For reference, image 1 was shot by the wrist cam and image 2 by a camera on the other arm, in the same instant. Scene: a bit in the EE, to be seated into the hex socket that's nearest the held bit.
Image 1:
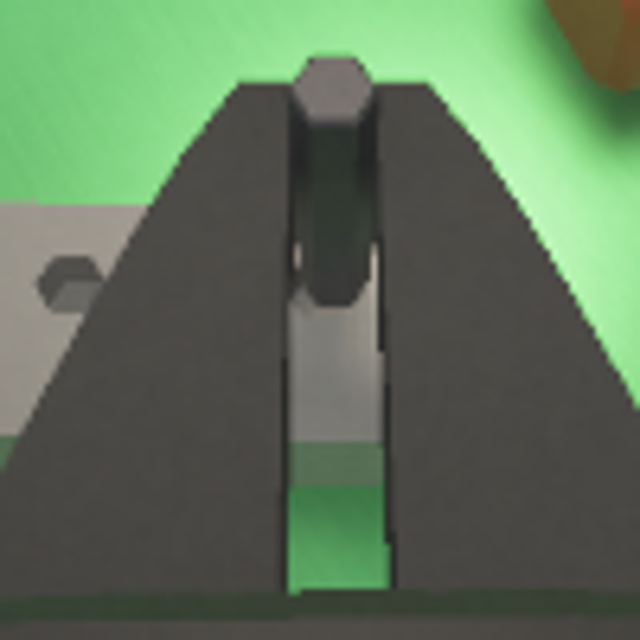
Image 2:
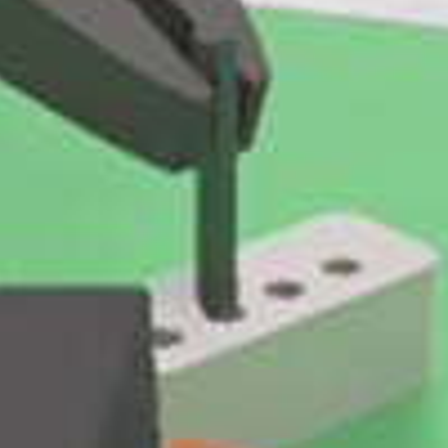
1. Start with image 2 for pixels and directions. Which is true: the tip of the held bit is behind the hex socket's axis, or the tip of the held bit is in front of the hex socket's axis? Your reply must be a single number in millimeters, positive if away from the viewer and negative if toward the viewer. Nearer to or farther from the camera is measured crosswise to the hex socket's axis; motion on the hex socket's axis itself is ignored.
-0.8
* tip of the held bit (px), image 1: (334, 280)
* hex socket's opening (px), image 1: (320, 286)
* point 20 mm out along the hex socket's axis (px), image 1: (317, 205)
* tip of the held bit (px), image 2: (217, 304)
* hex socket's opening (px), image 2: (224, 313)
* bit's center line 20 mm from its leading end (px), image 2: (215, 169)
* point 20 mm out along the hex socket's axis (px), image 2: (223, 179)
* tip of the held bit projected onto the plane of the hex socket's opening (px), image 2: (217, 316)
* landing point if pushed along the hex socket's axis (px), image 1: (334, 286)
